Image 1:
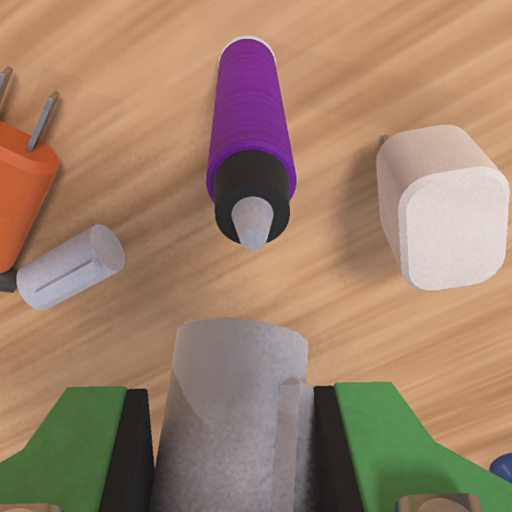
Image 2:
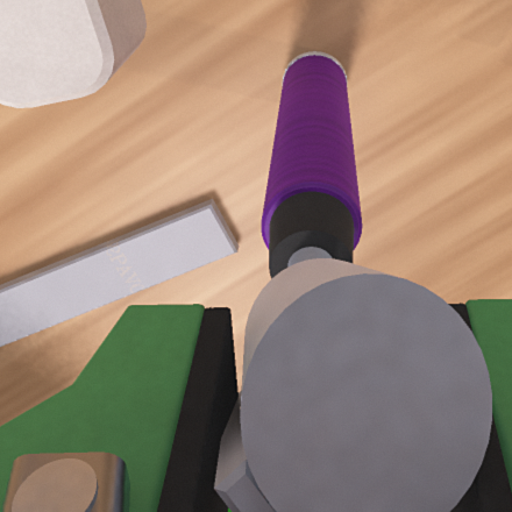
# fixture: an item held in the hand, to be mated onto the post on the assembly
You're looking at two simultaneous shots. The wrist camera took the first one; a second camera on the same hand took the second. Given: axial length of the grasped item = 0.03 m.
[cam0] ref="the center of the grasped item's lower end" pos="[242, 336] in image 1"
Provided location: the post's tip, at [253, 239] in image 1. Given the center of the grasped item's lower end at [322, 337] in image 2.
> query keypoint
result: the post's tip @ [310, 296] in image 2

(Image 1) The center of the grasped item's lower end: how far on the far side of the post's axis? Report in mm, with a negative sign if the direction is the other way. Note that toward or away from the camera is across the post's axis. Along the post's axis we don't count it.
5.0
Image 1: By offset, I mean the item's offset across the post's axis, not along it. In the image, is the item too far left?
Yes
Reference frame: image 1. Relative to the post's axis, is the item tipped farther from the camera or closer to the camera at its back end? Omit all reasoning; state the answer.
farther
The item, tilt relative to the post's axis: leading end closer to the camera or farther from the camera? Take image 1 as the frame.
closer
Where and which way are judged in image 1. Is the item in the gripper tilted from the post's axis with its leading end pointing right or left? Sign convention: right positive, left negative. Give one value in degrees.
7
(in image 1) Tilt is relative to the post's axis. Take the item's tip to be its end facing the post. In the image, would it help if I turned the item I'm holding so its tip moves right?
No
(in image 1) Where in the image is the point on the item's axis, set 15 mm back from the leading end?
[228, 471]
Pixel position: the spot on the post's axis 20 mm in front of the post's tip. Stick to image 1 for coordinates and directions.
[257, 343]
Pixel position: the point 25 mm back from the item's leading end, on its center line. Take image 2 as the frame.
[358, 389]
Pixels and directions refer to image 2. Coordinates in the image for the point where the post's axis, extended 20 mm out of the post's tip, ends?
[307, 421]
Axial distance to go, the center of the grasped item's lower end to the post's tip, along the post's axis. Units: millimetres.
13.9 mm
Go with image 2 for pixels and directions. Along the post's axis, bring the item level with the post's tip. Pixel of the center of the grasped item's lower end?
[321, 261]
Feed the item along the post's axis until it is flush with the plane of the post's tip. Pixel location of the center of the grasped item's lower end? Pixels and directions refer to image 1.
[242, 267]
